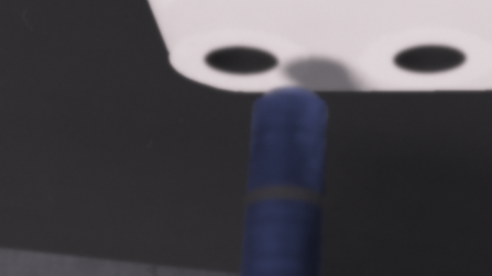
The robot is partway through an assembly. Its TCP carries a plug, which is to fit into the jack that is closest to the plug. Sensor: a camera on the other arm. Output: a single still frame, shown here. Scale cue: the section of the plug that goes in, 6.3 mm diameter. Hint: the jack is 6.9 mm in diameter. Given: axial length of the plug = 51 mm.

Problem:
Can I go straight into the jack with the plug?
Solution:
Not yet. Move the plug 0.45 cm left and 0.31 cm farther from the camera. Then guide it straight in.
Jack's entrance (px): (241,60)
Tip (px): (291,96)
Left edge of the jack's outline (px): (203,59)
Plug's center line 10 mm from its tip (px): (284,210)
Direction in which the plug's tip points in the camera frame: [0.00, -0.86, 0.50]
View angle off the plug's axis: 67.3 degrees
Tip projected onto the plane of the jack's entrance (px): (292,48)
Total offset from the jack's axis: 0.55 cm
